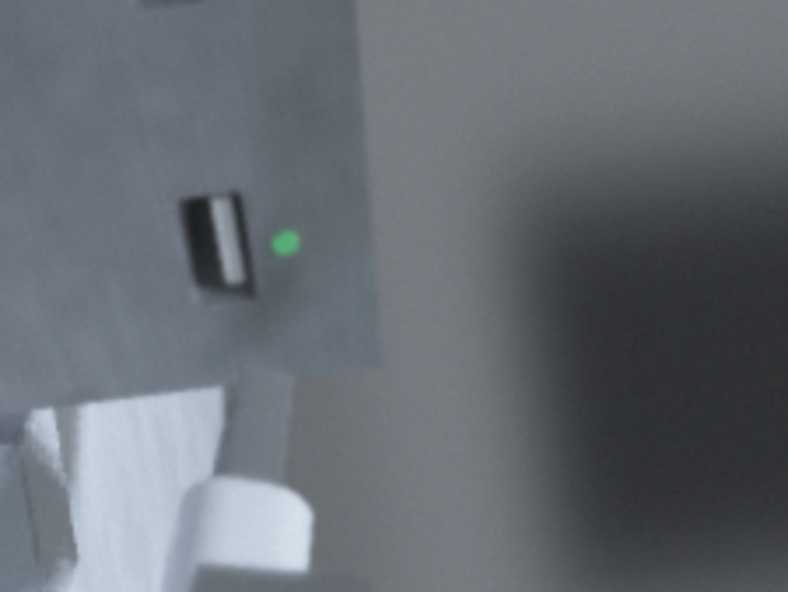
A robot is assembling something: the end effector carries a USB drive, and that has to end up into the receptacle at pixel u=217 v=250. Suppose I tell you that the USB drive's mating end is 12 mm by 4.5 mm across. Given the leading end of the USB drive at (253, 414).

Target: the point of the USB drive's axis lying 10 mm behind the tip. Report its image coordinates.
(241, 511)

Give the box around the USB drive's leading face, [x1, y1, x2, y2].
[215, 363, 294, 463]

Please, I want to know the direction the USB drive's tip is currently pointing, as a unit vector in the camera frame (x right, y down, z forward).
[0.13, -0.73, 0.67]

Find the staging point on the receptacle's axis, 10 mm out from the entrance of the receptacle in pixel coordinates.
(225, 347)

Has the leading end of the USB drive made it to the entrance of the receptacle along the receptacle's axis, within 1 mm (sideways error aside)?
No

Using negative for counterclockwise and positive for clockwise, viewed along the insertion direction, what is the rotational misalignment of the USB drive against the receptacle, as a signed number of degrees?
+17°

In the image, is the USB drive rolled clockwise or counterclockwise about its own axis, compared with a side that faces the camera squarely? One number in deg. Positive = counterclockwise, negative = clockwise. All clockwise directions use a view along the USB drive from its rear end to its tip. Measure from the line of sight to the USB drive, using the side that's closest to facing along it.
-6

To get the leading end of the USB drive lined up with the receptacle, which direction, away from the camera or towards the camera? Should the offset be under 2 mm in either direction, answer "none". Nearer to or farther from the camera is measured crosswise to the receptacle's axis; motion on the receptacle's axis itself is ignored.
Towards

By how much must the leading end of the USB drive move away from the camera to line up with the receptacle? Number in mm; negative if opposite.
-13.4
